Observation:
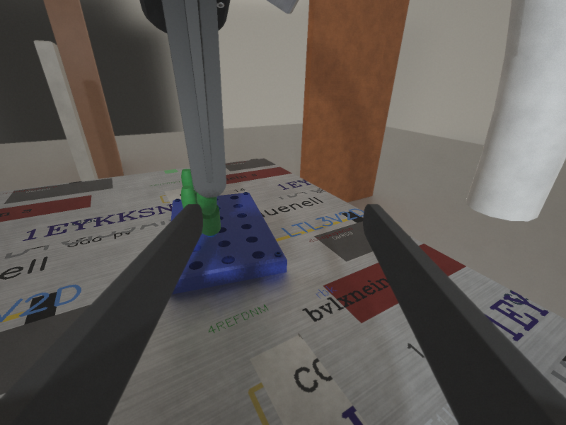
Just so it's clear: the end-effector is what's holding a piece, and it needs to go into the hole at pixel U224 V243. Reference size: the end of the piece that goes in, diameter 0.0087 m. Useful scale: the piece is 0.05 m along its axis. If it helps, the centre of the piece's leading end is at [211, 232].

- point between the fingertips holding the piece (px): [210, 197]
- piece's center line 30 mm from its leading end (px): [208, 207]
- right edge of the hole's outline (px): [230, 242]
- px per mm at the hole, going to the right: 1.3
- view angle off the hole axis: 57.5 degrees
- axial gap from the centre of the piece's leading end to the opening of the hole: 23.3 mm
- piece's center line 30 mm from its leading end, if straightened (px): [206, 192]
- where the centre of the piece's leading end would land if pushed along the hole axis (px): [214, 259]

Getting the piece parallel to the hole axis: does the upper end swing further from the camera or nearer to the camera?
further

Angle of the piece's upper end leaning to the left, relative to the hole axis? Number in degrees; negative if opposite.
-0.5

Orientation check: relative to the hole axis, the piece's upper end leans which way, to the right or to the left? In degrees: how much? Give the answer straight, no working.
right, 0.5 degrees

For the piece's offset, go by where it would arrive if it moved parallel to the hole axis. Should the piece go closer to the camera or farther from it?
Farther

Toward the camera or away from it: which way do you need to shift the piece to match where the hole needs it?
Away
